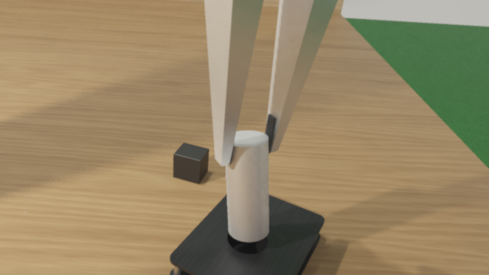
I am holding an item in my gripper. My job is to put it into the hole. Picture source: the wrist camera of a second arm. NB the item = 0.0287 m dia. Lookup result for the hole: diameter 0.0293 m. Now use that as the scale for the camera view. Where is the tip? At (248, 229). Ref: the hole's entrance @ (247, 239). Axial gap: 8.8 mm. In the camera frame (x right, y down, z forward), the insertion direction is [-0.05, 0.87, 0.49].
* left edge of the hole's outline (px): (227, 235)
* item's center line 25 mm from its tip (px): (247, 199)
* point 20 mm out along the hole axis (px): (250, 218)
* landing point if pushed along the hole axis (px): (247, 238)
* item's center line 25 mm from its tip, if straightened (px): (252, 202)

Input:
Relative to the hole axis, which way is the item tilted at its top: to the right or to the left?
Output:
left

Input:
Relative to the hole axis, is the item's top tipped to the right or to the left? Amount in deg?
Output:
8° left

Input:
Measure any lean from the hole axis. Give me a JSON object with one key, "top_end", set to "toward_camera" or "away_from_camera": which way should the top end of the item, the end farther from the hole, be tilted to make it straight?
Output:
{"top_end": "toward_camera"}

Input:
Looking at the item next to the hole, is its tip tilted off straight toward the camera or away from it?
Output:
Its tip is tilted off toward the camera.

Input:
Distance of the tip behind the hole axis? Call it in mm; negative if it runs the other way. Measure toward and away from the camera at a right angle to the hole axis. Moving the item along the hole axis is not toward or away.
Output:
+0.2
